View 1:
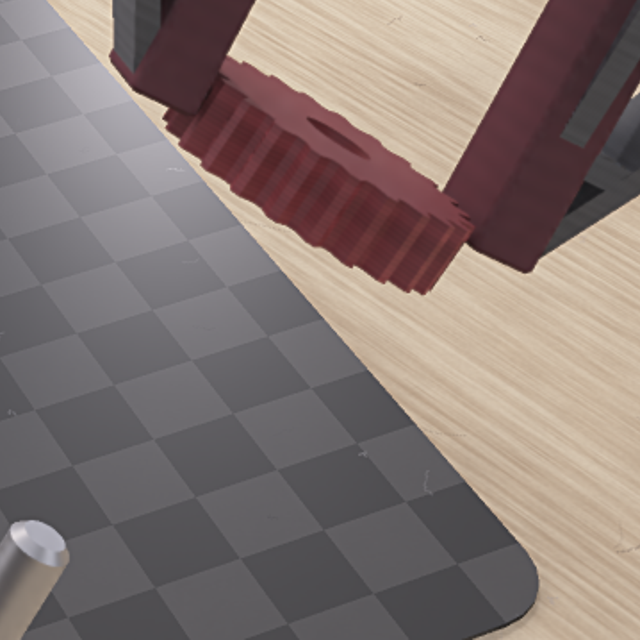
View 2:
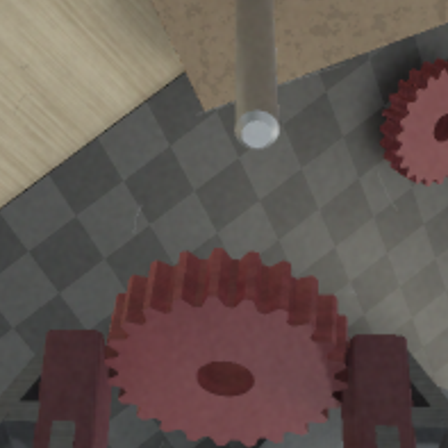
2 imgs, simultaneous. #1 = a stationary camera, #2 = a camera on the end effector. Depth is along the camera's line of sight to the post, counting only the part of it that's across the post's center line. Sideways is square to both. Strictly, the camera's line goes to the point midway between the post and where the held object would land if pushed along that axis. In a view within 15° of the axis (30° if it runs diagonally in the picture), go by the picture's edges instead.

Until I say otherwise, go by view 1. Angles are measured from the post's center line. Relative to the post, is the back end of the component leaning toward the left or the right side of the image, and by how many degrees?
Toward the right side, 2 degrees

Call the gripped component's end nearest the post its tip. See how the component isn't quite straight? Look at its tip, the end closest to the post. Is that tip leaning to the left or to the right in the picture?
Left

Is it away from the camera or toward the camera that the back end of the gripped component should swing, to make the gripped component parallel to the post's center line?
toward

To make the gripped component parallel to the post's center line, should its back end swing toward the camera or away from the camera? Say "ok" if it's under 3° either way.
toward

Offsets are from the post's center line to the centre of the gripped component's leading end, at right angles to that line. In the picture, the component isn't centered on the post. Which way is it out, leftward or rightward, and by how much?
Rightward, 3.7 mm

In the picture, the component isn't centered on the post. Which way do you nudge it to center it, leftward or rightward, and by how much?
Leftward, 3.7 mm
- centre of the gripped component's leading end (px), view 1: (295, 201)
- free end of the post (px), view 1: (44, 535)
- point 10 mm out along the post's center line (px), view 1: (89, 464)
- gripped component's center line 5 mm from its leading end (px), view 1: (323, 160)
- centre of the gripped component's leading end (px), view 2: (230, 333)
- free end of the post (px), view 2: (256, 134)
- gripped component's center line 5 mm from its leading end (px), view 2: (227, 362)
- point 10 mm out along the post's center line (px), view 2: (257, 171)
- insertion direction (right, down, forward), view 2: [0.00, -0.78, 0.62]
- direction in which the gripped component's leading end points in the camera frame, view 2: [0.08, -0.84, 0.54]
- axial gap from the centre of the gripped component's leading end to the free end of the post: 46.1 mm
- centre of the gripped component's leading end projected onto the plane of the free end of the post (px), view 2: (232, 133)
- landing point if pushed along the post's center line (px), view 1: (77, 550)
